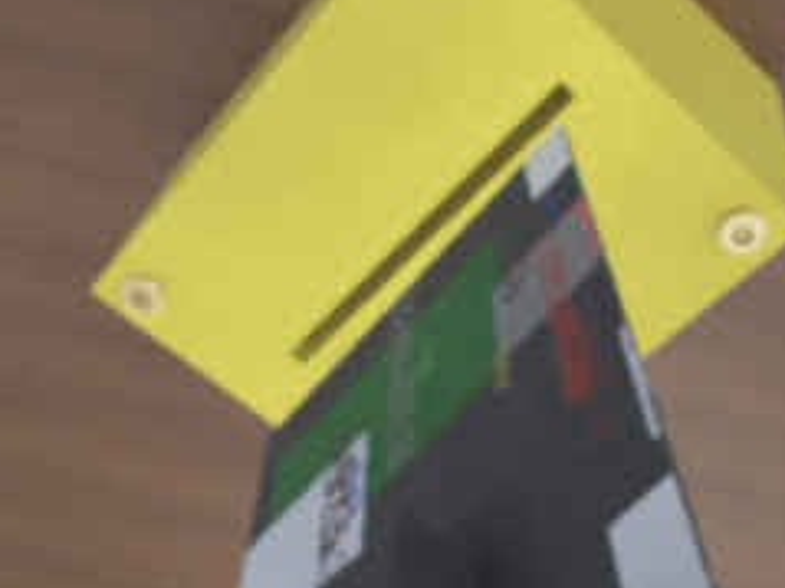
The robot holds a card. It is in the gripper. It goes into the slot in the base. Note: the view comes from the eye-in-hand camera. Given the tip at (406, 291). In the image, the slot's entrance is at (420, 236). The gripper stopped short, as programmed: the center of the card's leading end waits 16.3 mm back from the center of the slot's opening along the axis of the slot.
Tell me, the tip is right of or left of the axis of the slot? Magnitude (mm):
Right, 0.5 mm
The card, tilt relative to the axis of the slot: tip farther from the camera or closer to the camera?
Farther
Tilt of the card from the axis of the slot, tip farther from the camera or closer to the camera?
Farther
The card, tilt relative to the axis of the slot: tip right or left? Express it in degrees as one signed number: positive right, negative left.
-7
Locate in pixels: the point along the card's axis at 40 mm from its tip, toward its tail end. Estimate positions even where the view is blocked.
(406, 478)
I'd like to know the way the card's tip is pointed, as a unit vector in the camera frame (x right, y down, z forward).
[-0.06, -0.53, 0.85]
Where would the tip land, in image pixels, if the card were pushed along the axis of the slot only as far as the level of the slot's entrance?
(427, 227)
